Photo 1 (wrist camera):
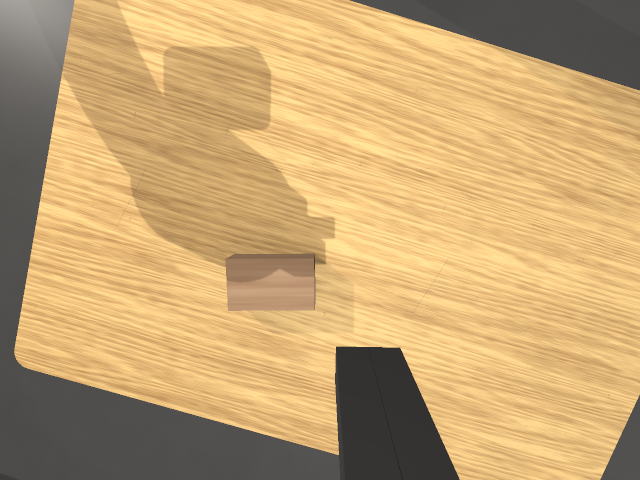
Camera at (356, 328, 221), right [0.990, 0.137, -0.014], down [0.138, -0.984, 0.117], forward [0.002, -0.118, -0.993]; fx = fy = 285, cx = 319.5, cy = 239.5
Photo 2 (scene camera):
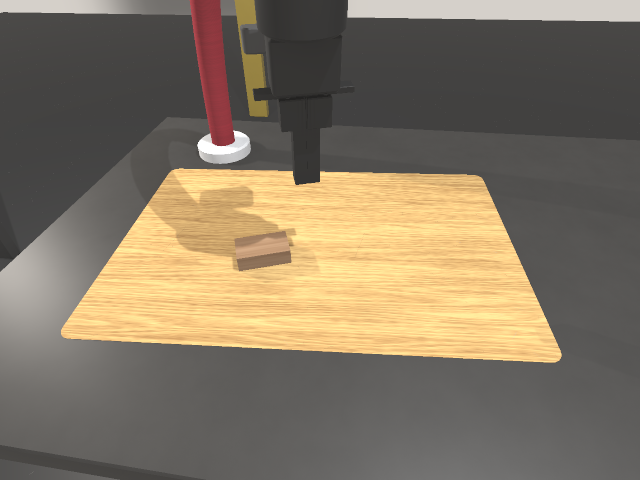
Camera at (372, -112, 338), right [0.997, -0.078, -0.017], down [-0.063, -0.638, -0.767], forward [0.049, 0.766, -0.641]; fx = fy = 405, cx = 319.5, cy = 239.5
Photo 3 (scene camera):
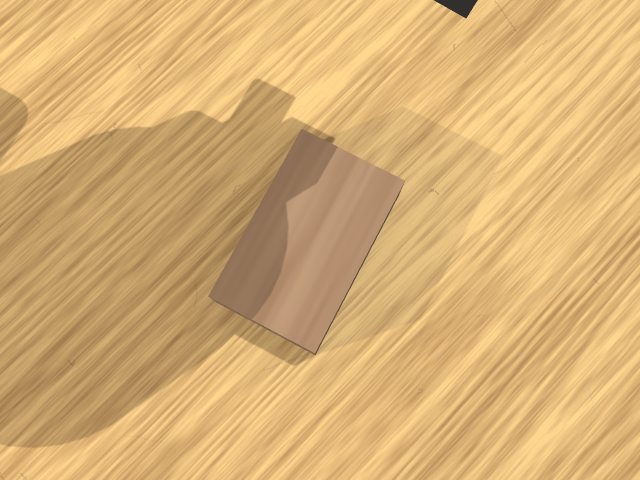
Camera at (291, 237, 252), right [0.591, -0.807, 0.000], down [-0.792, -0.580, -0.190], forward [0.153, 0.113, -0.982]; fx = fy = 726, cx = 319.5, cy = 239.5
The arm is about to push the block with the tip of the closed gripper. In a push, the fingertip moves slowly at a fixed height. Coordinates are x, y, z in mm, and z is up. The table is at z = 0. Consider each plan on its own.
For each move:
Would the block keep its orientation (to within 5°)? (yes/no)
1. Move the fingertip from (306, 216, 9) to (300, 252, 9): no
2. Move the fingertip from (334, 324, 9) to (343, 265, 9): no
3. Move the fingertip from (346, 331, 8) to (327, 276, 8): yes
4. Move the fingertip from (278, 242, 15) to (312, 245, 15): no
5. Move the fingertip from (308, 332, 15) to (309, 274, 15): no
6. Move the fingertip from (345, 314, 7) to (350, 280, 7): no
